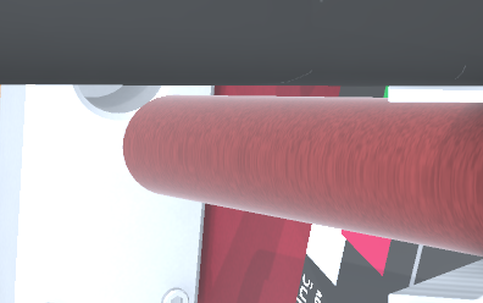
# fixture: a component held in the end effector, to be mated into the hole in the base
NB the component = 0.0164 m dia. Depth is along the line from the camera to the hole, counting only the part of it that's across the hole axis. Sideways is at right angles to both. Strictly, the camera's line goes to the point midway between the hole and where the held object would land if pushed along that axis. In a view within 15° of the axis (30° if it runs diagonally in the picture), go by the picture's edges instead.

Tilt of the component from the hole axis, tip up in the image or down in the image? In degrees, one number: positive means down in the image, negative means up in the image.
9.6
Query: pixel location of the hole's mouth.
(124, 70)
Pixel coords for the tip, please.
(173, 145)
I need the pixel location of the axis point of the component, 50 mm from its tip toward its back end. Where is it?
(326, 160)
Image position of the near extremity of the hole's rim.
(85, 48)
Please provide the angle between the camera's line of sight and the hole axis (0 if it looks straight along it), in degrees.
21.5°
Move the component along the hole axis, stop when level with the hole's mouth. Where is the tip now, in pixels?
(103, 103)
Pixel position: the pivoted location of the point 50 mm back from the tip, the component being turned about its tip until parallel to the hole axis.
(320, 233)
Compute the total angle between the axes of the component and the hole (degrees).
10.8°
